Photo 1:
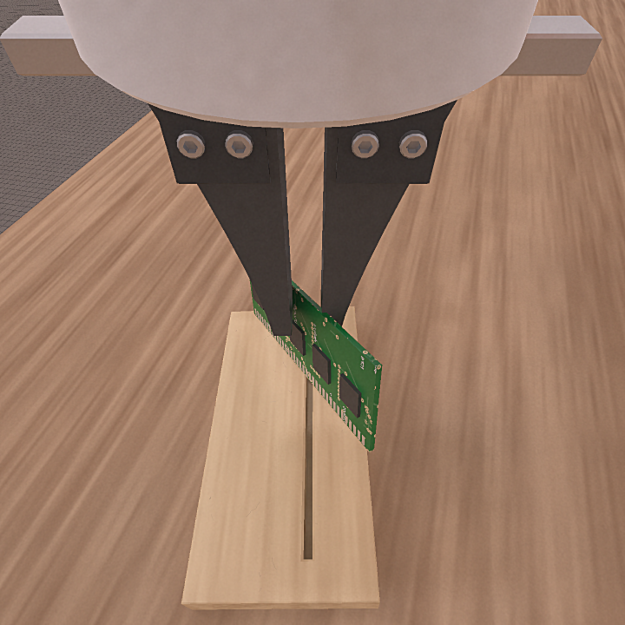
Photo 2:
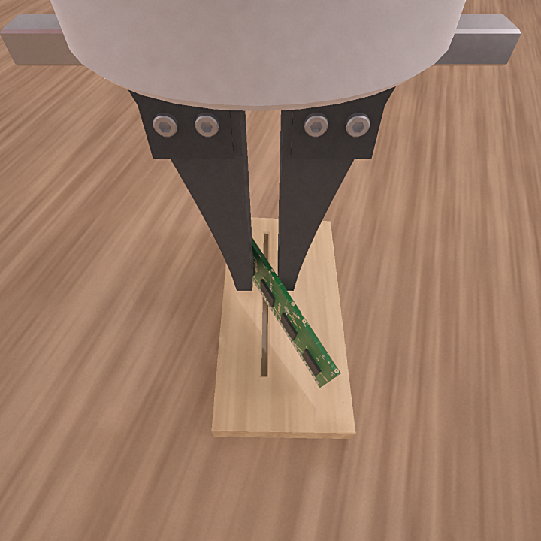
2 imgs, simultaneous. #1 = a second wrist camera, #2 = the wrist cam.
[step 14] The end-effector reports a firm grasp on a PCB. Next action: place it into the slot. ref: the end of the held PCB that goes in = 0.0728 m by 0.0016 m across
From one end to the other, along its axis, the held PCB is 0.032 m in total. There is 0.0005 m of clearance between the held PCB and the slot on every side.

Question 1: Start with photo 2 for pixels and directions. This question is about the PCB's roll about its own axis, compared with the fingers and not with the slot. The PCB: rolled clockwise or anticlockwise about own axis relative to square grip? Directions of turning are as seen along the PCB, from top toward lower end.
anticlockwise

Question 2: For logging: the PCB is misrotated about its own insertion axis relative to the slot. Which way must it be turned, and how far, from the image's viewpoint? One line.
clockwise 32 degrees

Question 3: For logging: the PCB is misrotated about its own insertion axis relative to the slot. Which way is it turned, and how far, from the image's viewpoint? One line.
counterclockwise 32 degrees

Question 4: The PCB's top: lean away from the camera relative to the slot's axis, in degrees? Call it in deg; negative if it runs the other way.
-12

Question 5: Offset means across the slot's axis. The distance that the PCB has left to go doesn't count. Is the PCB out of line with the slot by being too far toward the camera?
Yes

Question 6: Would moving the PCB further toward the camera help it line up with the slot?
No

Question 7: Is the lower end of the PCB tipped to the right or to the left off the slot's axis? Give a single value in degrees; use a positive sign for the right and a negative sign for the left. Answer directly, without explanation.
1

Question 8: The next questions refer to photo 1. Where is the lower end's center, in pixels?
(303, 370)

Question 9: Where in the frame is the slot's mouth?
(308, 434)

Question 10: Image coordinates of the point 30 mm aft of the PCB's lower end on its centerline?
(299, 294)

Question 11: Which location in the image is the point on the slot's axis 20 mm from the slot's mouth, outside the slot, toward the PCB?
(303, 404)

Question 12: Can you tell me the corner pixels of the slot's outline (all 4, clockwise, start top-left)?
(306, 347), (312, 347), (312, 555), (303, 556)

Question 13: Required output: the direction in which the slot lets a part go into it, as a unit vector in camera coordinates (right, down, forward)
[0.07, 0.66, 0.75]

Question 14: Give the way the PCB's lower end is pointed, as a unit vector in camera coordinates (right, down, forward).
[0.03, 0.80, 0.60]

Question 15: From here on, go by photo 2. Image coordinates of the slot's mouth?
(265, 295)

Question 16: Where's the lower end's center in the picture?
(269, 303)

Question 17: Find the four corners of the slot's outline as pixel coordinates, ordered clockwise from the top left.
(263, 233), (268, 233), (267, 374), (261, 374)

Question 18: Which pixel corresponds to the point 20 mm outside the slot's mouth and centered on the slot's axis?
(268, 270)

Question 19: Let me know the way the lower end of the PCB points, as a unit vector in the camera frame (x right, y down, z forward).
[-0.03, 0.40, 0.92]

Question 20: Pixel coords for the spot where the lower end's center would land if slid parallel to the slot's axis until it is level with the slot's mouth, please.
(266, 323)

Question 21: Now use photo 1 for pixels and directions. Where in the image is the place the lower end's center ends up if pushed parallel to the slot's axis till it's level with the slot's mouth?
(307, 397)
